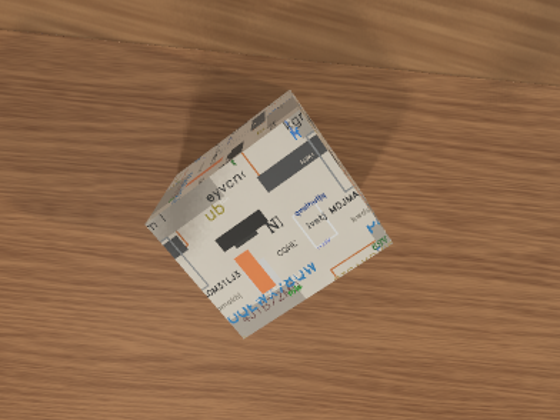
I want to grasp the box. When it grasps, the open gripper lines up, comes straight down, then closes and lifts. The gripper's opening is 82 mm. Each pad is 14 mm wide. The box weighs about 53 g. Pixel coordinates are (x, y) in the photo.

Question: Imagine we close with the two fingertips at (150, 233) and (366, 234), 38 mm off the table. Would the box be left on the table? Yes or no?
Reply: Yes
